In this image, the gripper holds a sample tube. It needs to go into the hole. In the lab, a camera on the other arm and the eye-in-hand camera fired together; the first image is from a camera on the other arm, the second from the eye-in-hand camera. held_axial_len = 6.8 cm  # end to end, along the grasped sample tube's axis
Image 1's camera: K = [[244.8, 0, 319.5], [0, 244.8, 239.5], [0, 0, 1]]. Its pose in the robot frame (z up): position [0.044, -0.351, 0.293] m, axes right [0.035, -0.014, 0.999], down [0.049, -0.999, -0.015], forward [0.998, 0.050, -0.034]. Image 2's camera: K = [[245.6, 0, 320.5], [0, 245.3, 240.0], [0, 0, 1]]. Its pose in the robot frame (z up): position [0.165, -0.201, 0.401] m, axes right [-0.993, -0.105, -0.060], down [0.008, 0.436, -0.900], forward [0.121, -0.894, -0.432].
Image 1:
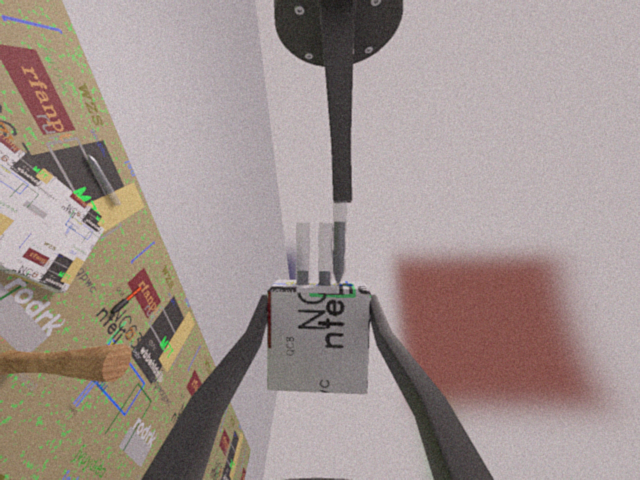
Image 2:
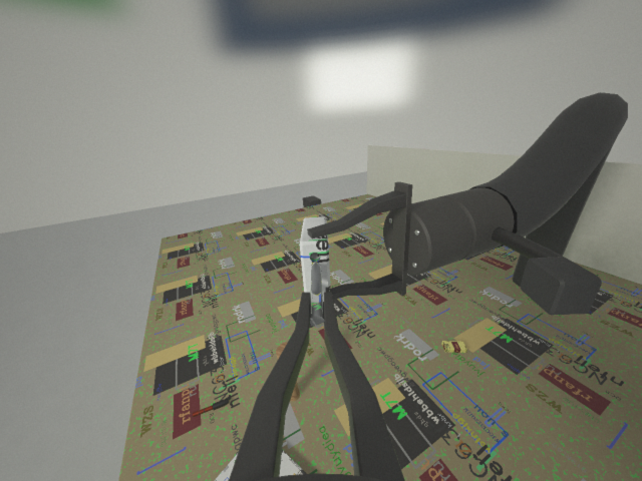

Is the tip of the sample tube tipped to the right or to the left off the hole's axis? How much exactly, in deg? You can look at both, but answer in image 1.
0°
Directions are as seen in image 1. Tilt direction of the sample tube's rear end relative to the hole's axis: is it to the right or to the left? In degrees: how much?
0°
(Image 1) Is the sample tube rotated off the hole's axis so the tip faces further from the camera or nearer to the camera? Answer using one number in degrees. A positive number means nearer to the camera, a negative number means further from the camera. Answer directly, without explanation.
-1
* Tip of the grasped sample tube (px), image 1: [338, 284]
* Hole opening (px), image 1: [346, 284]
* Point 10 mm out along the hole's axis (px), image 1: [346, 268]
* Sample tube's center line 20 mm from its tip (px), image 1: [338, 251]
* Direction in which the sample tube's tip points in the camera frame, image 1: [-0.02, 1.00, 0.09]
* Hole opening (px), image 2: [315, 257]
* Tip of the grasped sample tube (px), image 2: [315, 262]
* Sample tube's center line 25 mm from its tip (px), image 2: [316, 279]
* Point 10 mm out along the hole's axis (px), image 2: [314, 263]
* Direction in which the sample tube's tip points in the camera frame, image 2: [-0.03, -0.40, 0.92]
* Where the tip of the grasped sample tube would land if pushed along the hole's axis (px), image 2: [315, 262]
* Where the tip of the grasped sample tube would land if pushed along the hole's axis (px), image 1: [338, 284]
